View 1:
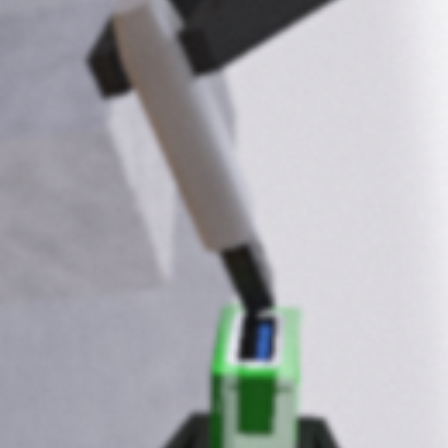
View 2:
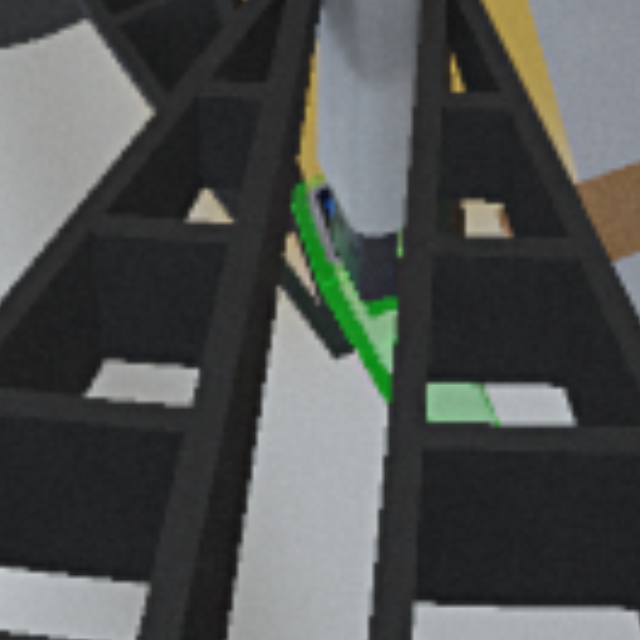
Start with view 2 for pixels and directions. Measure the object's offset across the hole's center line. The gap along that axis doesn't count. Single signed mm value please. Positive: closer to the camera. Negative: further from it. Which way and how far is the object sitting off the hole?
11
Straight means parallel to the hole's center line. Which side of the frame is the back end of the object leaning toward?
Right
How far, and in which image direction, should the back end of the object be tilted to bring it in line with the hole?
21° to the left
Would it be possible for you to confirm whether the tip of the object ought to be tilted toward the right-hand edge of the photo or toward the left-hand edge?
It ought to be tilted toward the right-hand edge.
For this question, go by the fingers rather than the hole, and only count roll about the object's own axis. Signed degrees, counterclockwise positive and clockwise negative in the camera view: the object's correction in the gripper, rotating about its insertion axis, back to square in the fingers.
-22°
